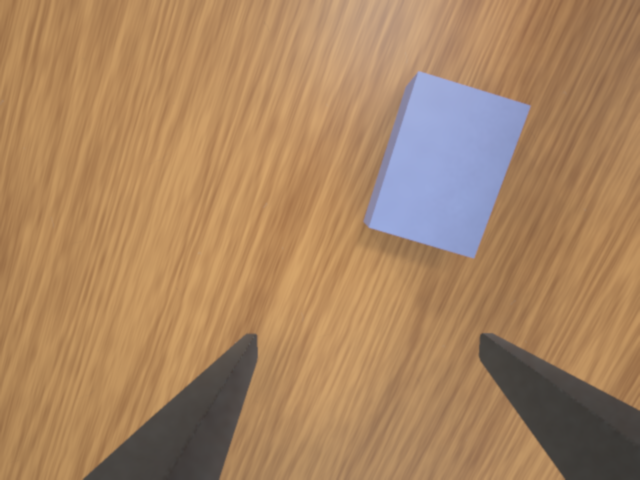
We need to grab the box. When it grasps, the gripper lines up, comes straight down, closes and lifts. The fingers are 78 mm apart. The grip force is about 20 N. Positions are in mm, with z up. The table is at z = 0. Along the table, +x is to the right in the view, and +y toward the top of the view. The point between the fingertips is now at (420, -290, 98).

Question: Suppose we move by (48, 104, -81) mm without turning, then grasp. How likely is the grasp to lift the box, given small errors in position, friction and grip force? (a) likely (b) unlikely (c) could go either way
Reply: b

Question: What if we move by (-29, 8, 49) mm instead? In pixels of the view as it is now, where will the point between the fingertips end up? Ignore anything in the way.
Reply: (259, 412)

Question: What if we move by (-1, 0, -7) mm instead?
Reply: (362, 335)

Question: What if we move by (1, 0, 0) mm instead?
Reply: (370, 345)

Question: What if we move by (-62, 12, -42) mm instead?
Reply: (225, 280)
